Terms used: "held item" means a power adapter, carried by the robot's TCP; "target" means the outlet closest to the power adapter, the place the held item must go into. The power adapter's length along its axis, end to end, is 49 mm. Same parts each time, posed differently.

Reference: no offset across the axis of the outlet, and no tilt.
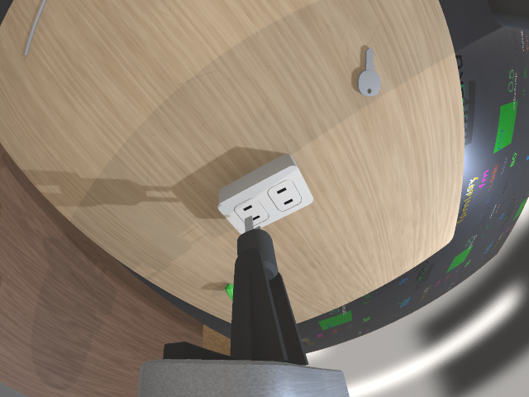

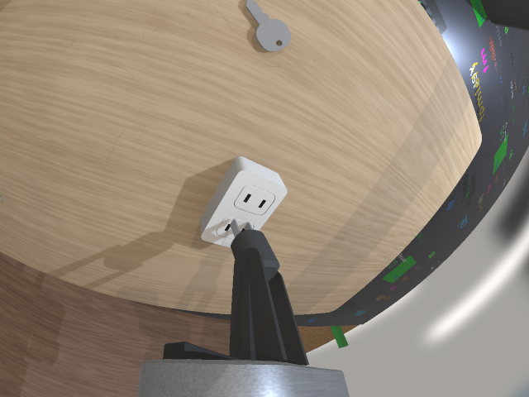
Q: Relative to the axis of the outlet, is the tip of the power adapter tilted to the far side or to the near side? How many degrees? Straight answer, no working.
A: 1° to the near side

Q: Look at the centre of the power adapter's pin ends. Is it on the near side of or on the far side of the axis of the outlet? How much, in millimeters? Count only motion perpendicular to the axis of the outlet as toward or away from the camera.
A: 7 mm to the near side
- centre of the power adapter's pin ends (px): (239, 223)
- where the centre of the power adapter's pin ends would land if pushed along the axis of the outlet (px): (239, 222)
